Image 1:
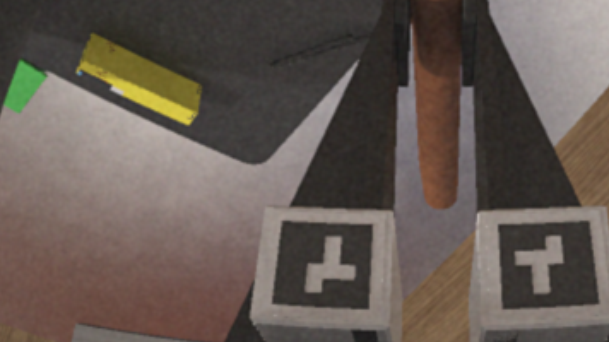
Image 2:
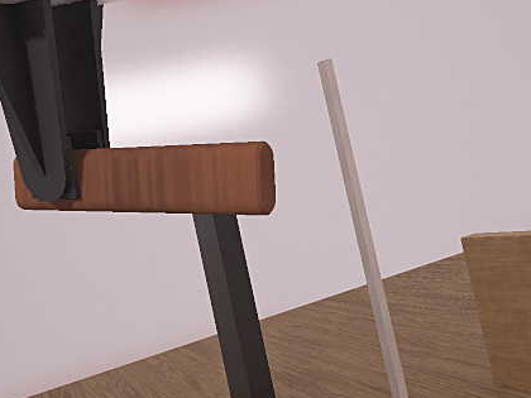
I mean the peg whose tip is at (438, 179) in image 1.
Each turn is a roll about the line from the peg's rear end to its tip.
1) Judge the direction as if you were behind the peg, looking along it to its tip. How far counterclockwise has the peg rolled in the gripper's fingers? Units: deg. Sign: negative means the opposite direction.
9
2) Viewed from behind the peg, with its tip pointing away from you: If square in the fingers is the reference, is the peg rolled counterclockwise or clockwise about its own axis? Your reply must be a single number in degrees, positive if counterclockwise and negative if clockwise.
9
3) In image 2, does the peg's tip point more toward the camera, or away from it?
toward
